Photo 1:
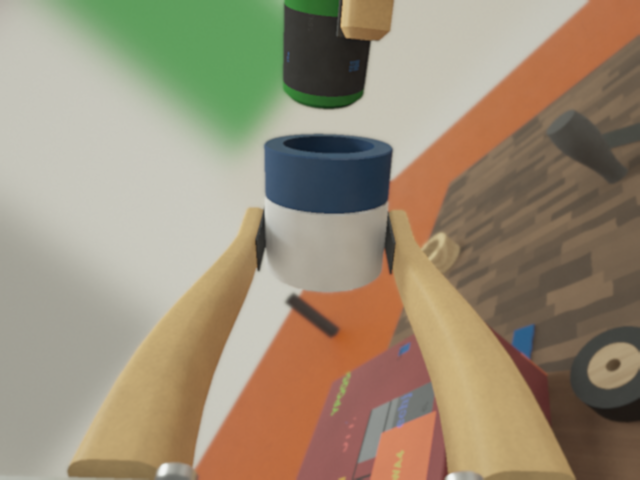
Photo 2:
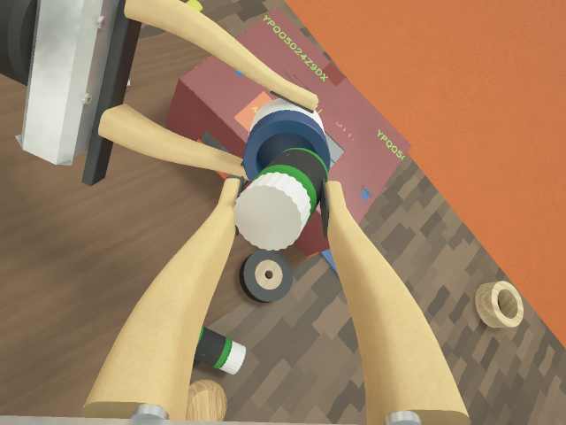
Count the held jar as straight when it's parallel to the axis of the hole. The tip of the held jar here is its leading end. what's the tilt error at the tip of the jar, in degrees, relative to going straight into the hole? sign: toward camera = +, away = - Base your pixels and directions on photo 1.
-16.2°
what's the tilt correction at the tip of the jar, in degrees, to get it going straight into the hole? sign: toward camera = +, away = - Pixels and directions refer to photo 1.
+16.2°
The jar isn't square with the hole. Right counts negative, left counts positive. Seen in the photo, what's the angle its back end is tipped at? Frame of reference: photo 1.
-2.7°
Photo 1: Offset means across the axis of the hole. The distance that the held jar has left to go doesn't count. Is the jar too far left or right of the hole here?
left
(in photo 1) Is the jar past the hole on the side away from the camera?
Yes
